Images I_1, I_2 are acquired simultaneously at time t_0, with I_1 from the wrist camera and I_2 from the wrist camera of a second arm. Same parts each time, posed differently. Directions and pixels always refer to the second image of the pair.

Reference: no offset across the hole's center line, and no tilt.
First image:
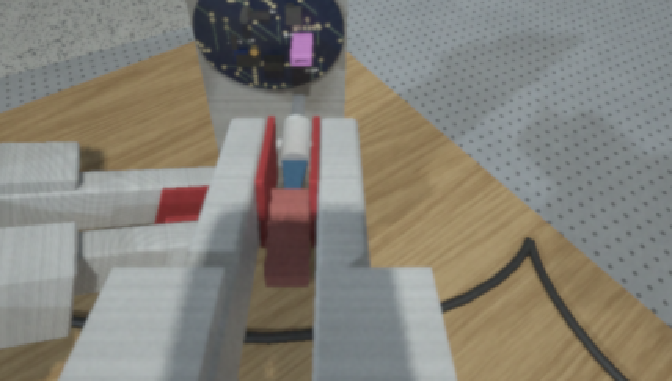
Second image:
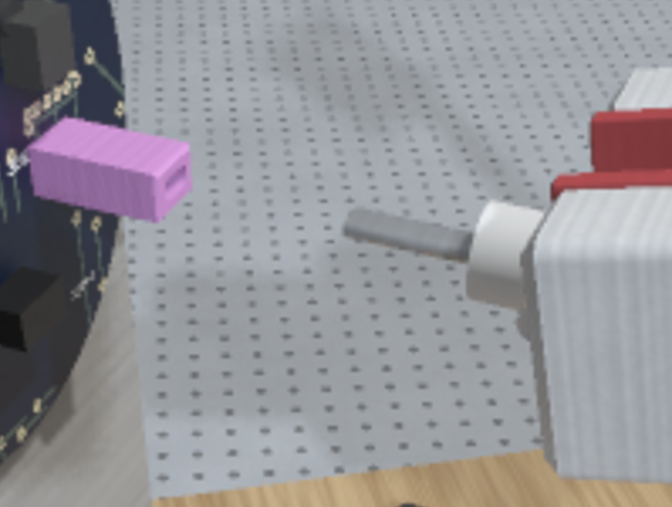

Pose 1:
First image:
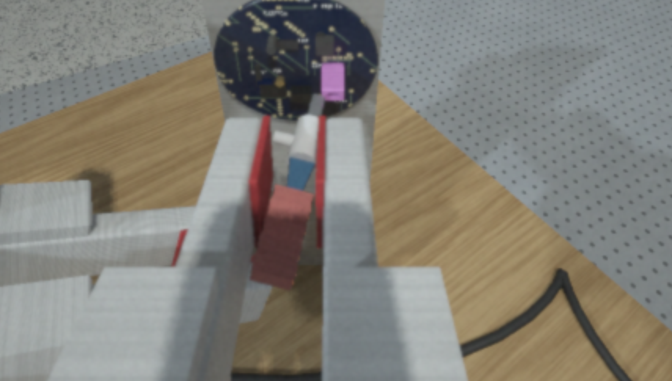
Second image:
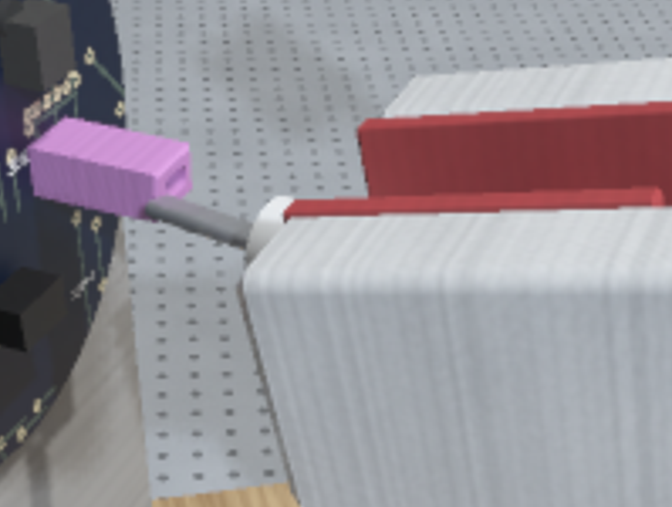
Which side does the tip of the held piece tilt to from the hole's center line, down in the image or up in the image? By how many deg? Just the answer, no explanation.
up, 5 deg

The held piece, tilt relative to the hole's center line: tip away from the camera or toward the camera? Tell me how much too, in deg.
away, 8 deg
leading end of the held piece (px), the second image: x=157, y=205
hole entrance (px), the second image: x=175, y=183
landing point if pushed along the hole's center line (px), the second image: x=153, y=204
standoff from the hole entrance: 0.5 mm

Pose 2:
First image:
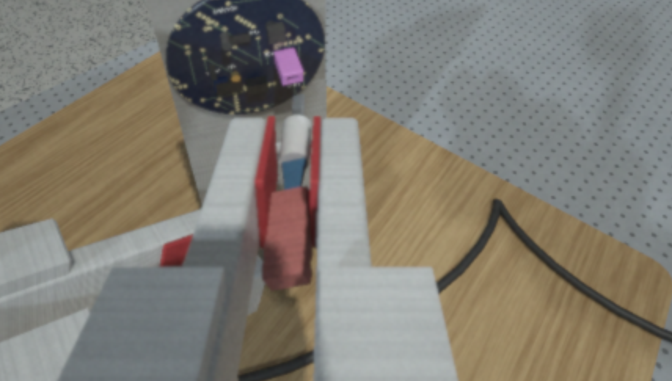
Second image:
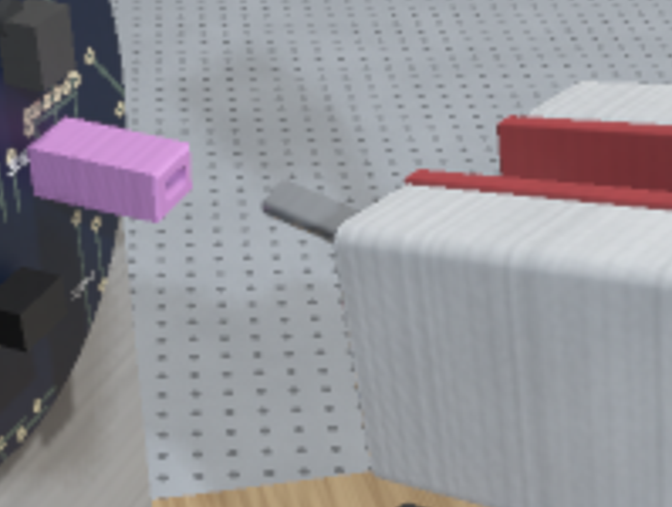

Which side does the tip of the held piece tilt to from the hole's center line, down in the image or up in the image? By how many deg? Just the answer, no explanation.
up, 8 deg

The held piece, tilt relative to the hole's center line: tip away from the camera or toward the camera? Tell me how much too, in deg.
away, 15 deg
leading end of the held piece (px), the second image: x=274, y=196
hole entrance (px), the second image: x=175, y=183
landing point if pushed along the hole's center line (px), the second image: x=172, y=174
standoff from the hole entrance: 11.7 mm

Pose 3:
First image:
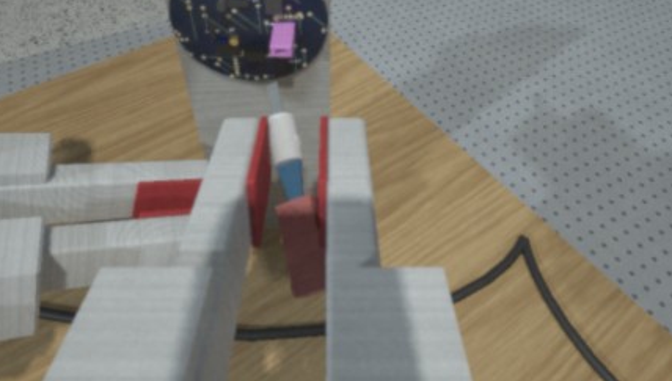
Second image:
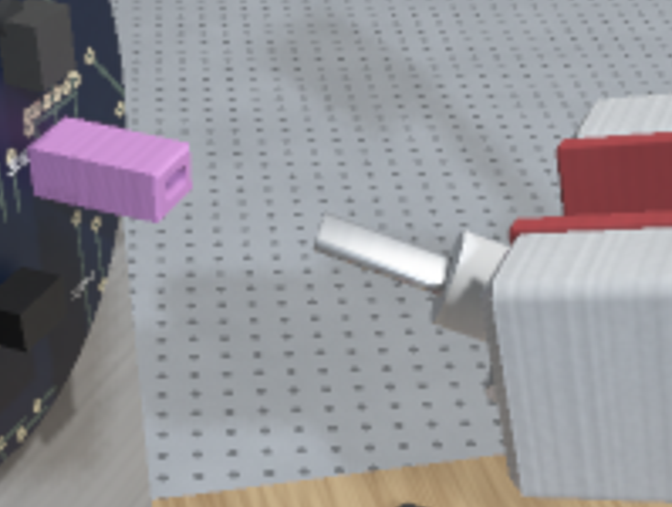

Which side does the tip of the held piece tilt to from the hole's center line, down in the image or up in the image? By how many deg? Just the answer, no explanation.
up, 7 deg

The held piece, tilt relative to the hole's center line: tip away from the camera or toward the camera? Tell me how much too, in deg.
toward, 21 deg
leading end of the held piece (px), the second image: x=318, y=230
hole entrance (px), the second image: x=175, y=183
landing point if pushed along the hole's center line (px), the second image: x=168, y=197
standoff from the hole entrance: 17.2 mm
